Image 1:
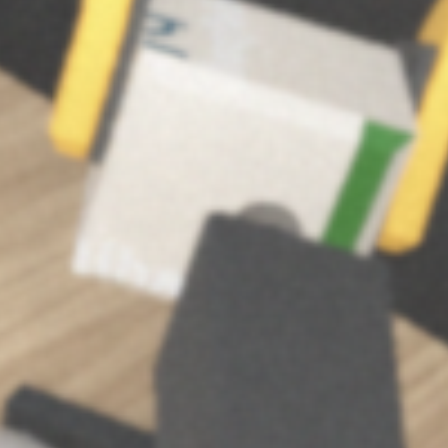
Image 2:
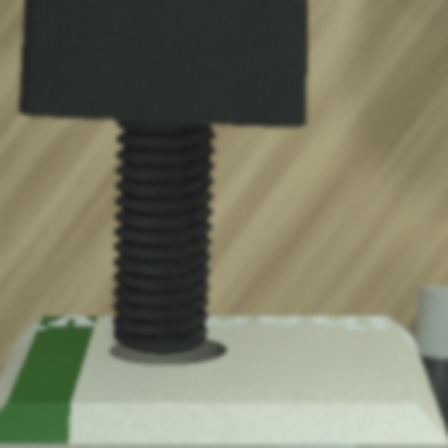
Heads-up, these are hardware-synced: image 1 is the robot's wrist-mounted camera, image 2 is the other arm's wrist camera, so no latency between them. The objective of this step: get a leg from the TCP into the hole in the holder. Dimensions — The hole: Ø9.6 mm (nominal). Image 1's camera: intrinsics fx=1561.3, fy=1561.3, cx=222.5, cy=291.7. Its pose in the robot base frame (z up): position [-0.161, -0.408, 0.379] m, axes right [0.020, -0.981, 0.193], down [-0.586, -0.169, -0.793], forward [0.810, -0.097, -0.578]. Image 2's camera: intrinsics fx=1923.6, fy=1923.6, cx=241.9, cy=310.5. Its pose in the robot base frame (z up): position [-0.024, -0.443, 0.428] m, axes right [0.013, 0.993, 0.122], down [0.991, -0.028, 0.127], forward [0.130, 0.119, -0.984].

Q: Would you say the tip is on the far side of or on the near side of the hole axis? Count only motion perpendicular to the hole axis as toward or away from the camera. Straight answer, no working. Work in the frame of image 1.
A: far side

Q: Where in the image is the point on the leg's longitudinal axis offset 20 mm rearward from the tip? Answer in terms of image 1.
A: [269, 316]

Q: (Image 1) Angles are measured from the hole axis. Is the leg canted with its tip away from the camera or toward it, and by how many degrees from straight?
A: Tip away from the camera, 7.2°

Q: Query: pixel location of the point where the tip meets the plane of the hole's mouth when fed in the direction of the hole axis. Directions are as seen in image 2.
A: [159, 344]

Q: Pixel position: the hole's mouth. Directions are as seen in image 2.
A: [168, 350]

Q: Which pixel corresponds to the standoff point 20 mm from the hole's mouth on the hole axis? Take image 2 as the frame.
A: [165, 103]

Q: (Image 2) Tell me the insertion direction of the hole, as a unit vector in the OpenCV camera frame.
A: [0.00, 0.97, 0.23]

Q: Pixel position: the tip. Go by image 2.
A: [159, 337]

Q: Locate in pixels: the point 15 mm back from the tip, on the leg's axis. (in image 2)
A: [165, 160]

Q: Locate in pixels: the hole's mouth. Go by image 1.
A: [264, 236]

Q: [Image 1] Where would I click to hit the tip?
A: [265, 251]

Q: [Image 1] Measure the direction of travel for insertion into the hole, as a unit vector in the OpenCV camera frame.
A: [0.00, -0.50, 0.87]

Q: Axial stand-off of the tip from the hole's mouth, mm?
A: 0.6 mm

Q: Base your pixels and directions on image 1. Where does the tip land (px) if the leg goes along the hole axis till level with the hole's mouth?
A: [265, 249]

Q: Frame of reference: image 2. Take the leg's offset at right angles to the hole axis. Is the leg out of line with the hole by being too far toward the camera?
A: No

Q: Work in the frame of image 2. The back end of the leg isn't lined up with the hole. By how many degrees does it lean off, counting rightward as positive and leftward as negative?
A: +2.3°

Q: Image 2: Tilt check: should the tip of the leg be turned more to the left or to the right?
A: right
